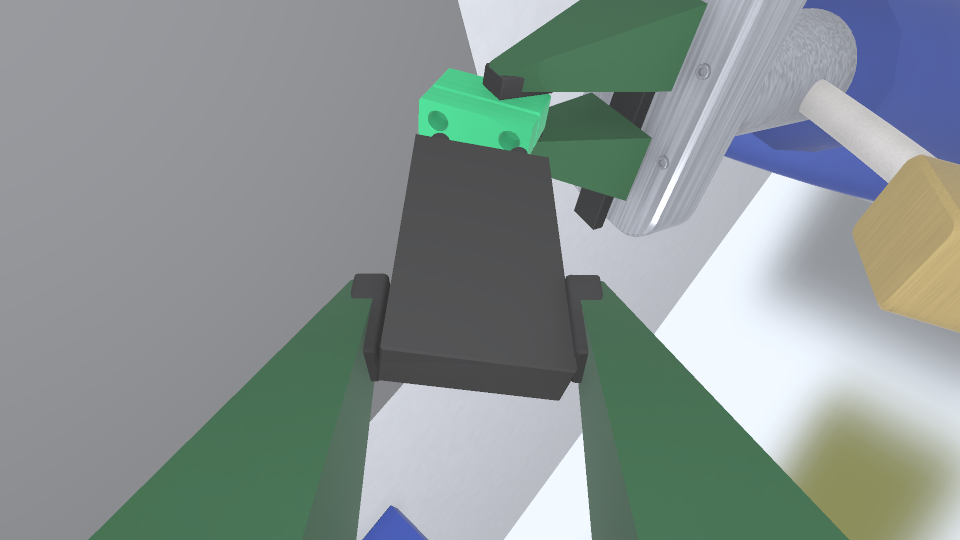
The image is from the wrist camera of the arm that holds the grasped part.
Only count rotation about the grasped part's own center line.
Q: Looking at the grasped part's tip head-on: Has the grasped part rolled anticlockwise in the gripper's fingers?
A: Yes
